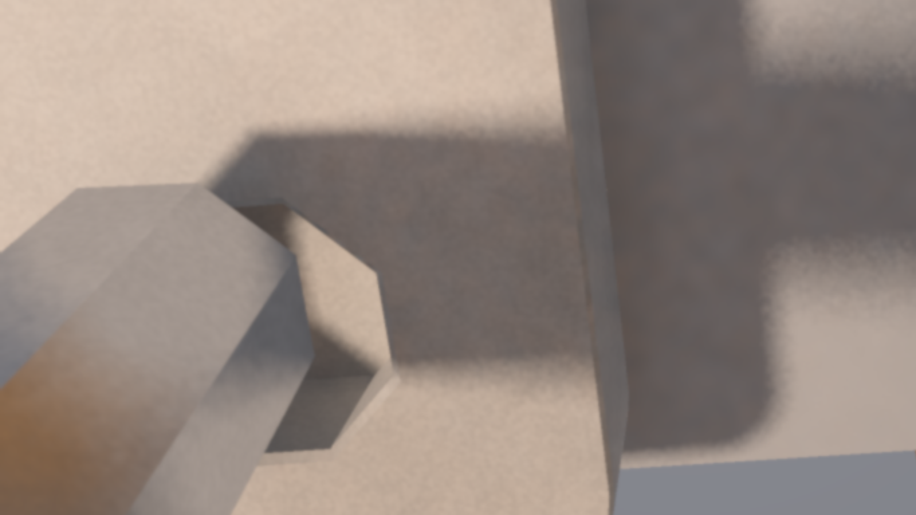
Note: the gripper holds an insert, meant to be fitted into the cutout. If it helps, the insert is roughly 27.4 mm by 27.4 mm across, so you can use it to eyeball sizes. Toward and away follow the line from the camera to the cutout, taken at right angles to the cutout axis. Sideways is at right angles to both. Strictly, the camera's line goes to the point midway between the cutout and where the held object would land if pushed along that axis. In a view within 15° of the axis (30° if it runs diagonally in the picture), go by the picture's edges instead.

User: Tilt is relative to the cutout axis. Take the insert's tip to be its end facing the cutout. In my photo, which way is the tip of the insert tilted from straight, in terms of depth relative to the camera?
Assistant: Toward the camera
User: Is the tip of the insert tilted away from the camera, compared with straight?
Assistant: No
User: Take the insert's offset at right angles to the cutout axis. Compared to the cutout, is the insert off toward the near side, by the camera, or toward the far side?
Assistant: Toward the near side, 4.5 mm.
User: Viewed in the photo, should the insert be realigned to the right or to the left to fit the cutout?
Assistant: Right
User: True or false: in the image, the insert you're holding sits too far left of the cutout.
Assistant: True
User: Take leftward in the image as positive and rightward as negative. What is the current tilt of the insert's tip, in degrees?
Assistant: 5°
